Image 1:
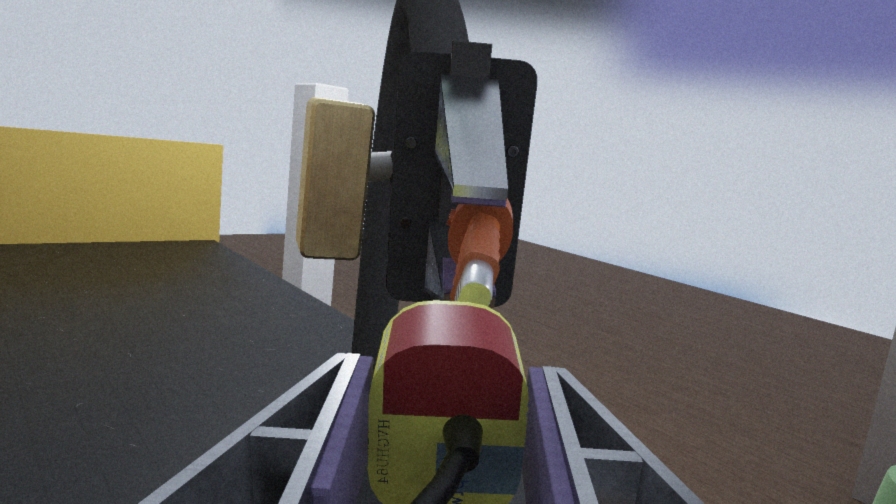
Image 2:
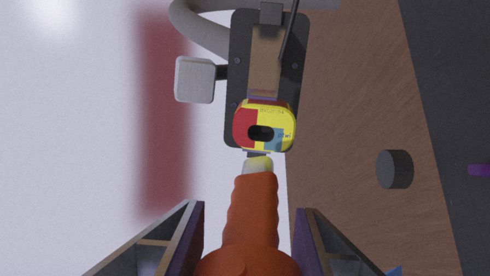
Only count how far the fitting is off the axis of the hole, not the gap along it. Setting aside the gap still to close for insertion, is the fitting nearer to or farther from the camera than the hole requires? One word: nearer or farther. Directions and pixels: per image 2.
farther
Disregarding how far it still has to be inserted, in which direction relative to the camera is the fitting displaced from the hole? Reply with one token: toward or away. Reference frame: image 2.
away
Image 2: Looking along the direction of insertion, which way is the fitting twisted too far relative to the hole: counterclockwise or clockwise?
counterclockwise
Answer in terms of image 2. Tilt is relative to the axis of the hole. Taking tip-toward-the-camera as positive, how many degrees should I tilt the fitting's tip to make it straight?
-5 degrees
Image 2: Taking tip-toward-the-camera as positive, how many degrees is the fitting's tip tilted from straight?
5 degrees
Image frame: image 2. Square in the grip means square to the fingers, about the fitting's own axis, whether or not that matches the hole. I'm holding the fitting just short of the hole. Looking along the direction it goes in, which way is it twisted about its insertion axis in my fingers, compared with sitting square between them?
Counterclockwise
